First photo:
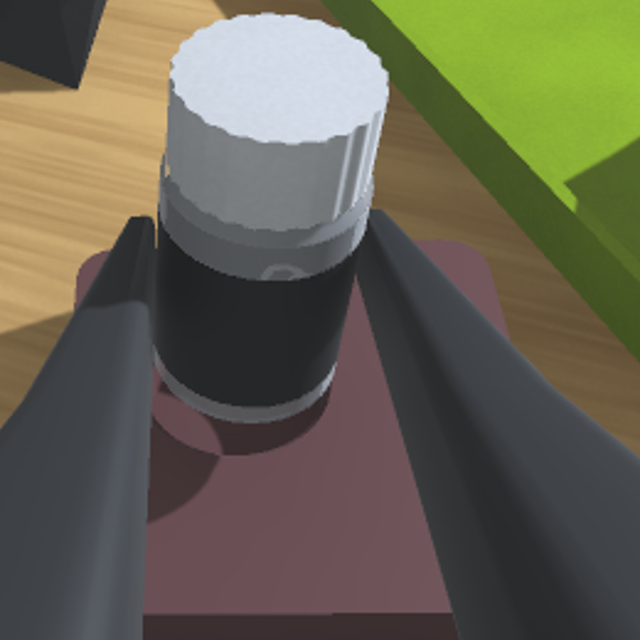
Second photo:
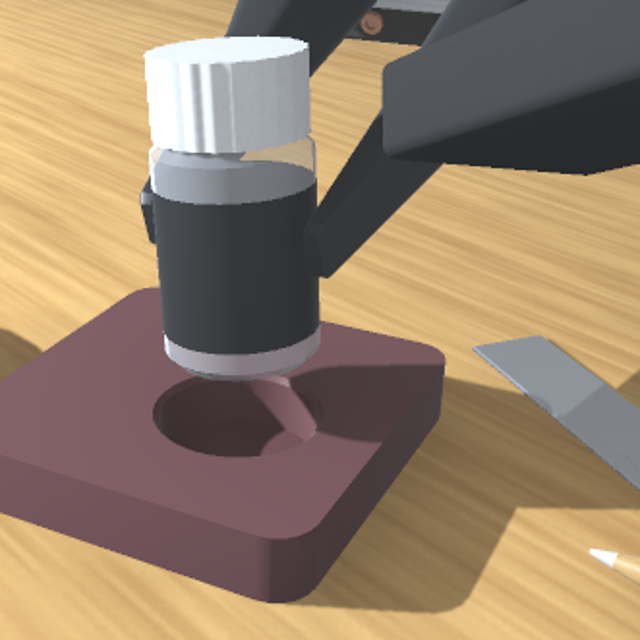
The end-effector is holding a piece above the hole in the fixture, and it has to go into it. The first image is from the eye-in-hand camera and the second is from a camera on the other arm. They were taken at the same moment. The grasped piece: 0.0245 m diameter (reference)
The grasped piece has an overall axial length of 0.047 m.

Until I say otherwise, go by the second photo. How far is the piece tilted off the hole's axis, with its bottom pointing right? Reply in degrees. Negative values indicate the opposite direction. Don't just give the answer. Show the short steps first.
Bottom at [243, 353]
30 mm back along its center line: [233, 168]
If it were straight, that would be at [243, 171]
The difference has a component of 10.6 px left
At about 6.8 px/mm, that's 10.6 / 6.8 = 1.6 mm
Its upper end leans asin(1.6 / 30) = 3° that way, so its bottom points right
Final answer: 3
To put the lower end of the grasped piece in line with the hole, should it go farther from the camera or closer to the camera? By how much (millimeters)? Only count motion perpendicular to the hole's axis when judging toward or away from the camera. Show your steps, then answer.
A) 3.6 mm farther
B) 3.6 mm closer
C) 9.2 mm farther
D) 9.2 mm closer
The second photo: bottom at [243, 353], hole at [238, 411]
The first photo: bottom at [242, 358], hole at [233, 379]
Let g be the gap along the axis, d the offset away from the second photo's camera, and s the offset to the right in the second photo
s ≈ 0.8 mm
In the second photo it looks 9.1 mm out along the axis: 0.86 g + 0.5 d = 9.1
In the first photo it looks 2.8 mm out along the axis: 0.65 g - 0.66 d - 0.38 s = 2.8
Solving: g = 8.5 mm, d = 3.6 mm
Final answer: B
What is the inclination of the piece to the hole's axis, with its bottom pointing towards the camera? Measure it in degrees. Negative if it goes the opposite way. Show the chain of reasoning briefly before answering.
If it were straight, the piece would be seen about 63° from end-on
It's seen about 66° from end-on
Its upper end leans 66 - 63 = 3° farther from the camera, so its bottom points closer to the camera
Final answer: 3
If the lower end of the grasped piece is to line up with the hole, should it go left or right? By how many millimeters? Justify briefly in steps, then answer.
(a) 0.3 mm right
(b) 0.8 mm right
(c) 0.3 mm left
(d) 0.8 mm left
Bottom at [243, 353], hole at [238, 411]
Gap along the axis ≈ 8.4 mm
Pushed straight in, it lands at [243, 399]
Its miss has a component of 4.7 px right
Scale that way ≈ 6.21 px/mm
Offset = 4.7 / 6.21 = 0.8 mm
Final answer: d
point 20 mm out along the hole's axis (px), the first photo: [233, 279]
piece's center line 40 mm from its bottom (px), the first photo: [272, 126]
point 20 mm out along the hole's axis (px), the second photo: [238, 296]
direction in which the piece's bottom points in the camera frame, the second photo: [0.06, 0.91, 0.42]
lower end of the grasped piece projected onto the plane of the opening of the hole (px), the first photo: [242, 398]
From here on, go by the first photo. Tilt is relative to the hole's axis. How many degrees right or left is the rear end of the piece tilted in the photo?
4° right.
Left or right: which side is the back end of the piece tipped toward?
Right
